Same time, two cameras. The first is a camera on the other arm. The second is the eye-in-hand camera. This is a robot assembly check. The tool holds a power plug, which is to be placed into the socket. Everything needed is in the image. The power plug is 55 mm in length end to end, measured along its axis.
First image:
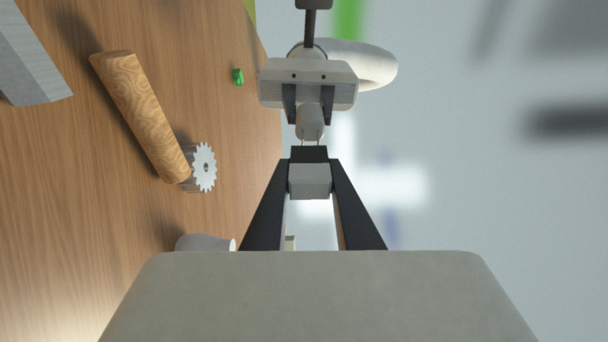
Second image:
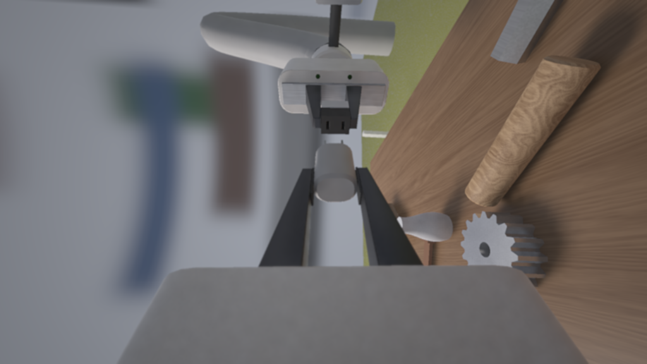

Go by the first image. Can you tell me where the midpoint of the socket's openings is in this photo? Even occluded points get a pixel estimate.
(308, 155)
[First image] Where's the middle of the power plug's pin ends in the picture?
(310, 143)
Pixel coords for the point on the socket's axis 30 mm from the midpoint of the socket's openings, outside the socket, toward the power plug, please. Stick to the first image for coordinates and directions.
(307, 133)
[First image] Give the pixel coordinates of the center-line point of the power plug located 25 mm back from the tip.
(309, 127)
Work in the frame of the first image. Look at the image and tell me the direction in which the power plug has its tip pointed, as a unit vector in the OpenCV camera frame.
[0.00, 0.64, -0.77]
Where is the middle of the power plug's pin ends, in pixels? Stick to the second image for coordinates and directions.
(333, 143)
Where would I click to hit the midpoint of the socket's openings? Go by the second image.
(335, 125)
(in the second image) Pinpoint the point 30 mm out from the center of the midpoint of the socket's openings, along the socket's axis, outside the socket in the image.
(336, 143)
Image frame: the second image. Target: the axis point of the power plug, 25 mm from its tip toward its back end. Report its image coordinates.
(334, 161)
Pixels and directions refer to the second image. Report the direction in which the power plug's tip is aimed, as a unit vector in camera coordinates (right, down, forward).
[0.01, -0.63, 0.78]
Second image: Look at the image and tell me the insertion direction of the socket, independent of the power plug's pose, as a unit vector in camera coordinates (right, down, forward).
[0.01, -0.63, 0.78]
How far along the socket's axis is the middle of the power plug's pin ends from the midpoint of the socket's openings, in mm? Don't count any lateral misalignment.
22 mm
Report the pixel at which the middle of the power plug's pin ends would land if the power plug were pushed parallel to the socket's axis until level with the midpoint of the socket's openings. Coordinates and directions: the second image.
(332, 130)
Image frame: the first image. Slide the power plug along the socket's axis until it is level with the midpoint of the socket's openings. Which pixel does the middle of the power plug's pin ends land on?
(311, 159)
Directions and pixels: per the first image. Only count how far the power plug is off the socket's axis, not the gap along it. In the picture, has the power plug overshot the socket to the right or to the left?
It has overshot to the right.
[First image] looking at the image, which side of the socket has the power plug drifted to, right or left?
right
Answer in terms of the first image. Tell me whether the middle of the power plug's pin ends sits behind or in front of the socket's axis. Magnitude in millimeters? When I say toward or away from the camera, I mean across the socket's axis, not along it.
4 mm behind
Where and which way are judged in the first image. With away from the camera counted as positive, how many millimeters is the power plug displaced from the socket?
4 mm
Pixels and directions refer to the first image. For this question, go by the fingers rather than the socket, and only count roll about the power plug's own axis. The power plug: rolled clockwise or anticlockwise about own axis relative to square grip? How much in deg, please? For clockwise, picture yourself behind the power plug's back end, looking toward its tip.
0°
